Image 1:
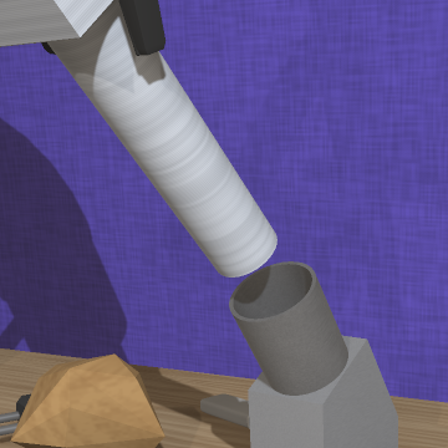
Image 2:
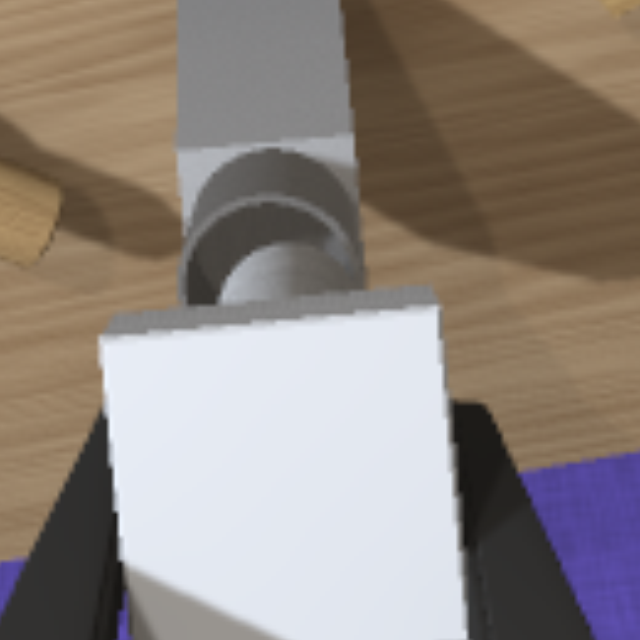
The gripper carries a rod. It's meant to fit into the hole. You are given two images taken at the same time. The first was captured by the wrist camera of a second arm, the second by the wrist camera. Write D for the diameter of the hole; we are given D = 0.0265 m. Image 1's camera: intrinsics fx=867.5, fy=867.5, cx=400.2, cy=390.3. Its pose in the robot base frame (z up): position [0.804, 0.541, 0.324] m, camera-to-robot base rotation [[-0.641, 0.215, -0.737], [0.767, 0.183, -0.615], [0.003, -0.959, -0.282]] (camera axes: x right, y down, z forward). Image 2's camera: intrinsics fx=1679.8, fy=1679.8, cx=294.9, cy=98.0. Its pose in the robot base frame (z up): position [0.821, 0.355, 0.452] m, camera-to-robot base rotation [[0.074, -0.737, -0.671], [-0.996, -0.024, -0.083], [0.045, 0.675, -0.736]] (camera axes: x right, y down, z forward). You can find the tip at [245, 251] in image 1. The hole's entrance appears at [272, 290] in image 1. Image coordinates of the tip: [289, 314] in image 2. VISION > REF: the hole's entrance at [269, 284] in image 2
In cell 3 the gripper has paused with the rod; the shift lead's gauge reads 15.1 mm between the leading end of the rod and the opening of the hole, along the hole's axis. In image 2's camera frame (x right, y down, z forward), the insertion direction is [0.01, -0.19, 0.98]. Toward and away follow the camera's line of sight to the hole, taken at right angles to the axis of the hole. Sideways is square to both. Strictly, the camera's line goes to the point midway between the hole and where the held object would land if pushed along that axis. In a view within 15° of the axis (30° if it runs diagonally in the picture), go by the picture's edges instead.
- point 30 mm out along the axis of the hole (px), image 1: [234, 211]
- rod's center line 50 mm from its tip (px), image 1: [154, 118]
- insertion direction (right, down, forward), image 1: [0.27, 0.69, 0.67]
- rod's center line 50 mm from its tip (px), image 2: [288, 383]
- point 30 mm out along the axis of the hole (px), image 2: [264, 348]
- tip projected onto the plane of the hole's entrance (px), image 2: [290, 283]
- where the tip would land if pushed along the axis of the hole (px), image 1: [264, 289]
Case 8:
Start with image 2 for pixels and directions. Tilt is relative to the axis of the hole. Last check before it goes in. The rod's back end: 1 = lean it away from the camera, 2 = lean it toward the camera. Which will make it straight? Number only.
1
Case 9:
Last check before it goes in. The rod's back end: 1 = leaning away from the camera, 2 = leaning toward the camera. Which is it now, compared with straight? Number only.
2
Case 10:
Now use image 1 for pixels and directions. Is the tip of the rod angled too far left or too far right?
Too far right
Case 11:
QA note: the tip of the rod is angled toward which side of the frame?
Right
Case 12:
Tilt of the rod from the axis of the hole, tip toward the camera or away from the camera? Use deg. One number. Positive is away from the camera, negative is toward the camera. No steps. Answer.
5
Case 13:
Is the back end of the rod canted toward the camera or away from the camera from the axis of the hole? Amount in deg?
toward, 5°
